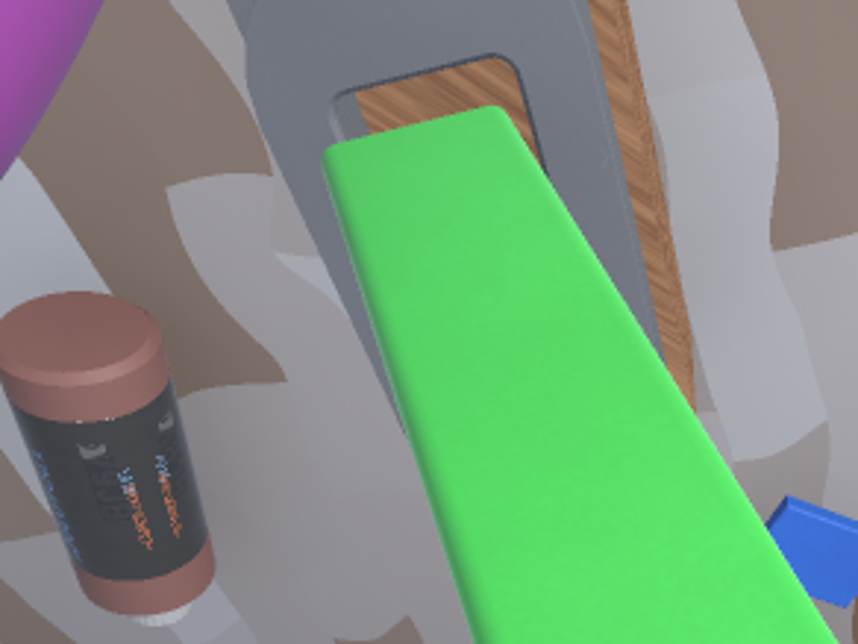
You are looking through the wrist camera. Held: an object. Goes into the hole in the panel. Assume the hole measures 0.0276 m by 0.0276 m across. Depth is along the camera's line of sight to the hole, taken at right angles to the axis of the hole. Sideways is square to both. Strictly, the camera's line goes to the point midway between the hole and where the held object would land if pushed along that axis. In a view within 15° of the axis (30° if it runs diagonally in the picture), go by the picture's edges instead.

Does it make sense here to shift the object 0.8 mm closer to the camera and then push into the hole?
Not yet. Swing the object's back end 16° left and 8° farther from the camera, pivoting on its leading end. Twist it 7° counterclockwise, as seen from its back end. Then make that move, and slide it straight in.
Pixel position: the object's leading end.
[436, 222]
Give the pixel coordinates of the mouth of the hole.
[450, 175]
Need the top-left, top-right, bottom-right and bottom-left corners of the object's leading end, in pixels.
[315, 149], [506, 101], [539, 284], [373, 329]
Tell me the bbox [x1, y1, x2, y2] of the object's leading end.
[315, 101, 539, 329]
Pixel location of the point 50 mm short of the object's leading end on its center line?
[521, 413]
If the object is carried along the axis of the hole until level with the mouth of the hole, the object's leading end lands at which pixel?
[445, 179]
